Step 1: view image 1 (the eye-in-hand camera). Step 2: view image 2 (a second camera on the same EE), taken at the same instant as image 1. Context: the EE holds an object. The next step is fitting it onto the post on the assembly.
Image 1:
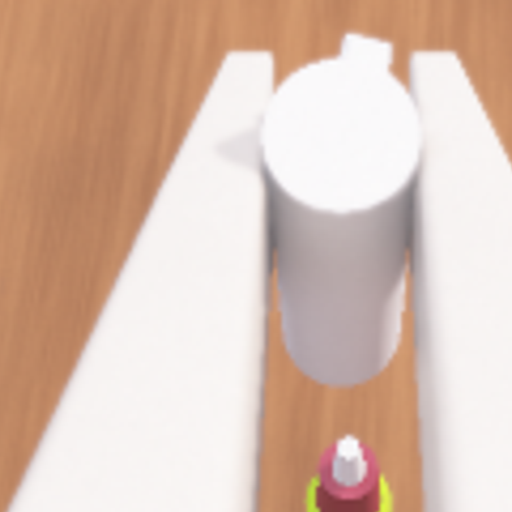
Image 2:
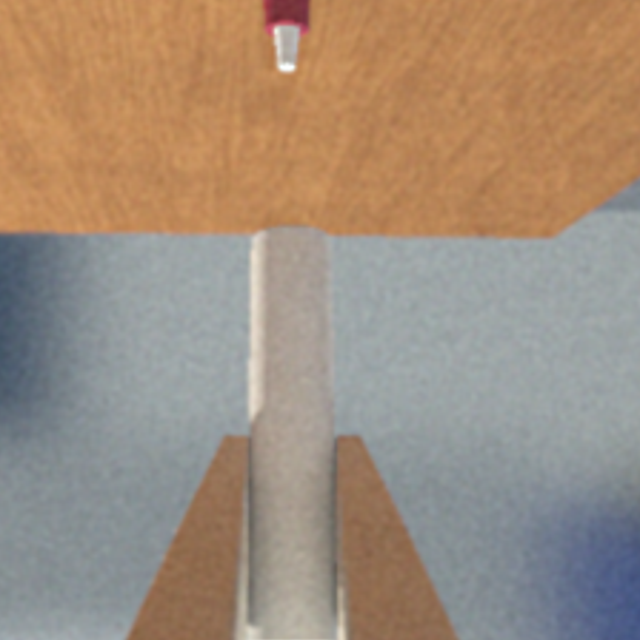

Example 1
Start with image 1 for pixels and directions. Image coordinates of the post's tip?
[348, 447]
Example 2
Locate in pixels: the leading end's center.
[341, 327]
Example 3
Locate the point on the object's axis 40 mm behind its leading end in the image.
[341, 178]
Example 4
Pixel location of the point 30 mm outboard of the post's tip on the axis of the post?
[349, 299]
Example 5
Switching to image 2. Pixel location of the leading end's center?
[292, 239]
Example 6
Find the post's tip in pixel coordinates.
[286, 67]
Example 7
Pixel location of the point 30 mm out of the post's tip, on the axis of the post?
[286, 299]
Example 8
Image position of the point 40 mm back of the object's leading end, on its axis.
[292, 563]
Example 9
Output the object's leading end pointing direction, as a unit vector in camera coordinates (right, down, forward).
[0.00, -0.93, 0.36]
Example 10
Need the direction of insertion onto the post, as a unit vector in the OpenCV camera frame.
[0.00, -0.99, 0.17]
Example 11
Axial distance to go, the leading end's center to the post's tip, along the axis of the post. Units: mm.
22.1 mm
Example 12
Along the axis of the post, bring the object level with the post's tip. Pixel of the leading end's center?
[292, 70]
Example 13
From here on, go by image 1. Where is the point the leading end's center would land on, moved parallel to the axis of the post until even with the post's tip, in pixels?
[341, 434]
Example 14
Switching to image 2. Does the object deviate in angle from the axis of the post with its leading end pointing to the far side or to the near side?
Far side
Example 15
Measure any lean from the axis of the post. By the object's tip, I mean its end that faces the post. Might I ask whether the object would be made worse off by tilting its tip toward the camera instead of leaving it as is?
No
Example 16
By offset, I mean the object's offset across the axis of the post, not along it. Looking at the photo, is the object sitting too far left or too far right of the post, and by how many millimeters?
Too far right, 0.7 mm
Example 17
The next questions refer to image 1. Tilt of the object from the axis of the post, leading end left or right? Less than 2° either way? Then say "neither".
neither
